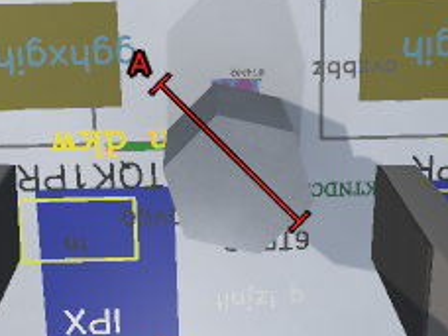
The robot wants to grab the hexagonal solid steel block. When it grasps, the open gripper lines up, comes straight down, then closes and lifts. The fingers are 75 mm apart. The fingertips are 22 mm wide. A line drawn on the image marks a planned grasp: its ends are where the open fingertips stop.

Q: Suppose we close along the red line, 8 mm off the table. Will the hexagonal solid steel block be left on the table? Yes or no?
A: No
